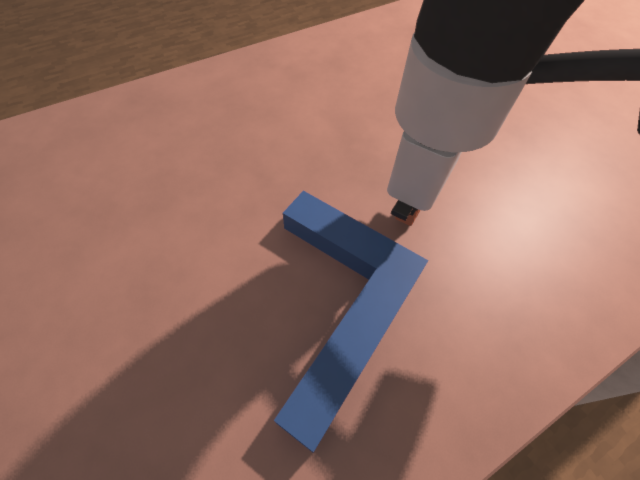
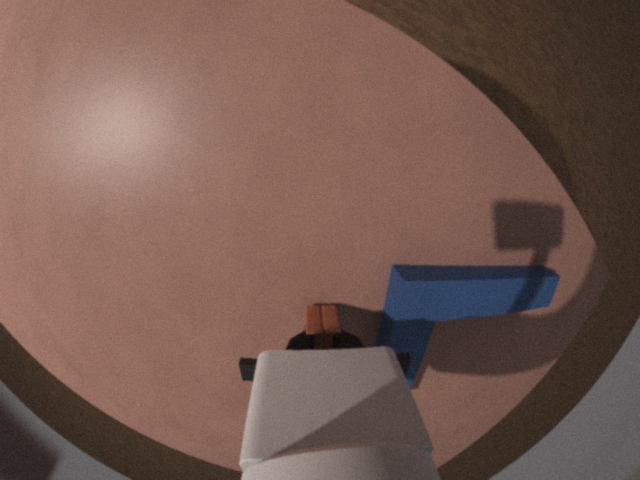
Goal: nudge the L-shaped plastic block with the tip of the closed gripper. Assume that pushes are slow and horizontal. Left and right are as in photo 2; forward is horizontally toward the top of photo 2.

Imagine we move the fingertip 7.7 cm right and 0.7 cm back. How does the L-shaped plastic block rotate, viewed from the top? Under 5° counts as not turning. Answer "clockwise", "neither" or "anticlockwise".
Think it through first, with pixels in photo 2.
The push goes from [320, 315] to [427, 315].
In photo 2, it goes mostly right.
The center of mass is at [455, 317]. Projected to the push's height, it's at [451, 312].
The push's line passes through the center of mass.
Pushing right, through the center of mass, slides it with almost no turn.
Answer: neither

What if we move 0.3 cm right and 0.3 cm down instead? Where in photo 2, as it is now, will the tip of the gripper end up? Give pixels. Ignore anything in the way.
[325, 312]

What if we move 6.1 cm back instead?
[320, 376]

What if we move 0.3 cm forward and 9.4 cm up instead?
[335, 445]
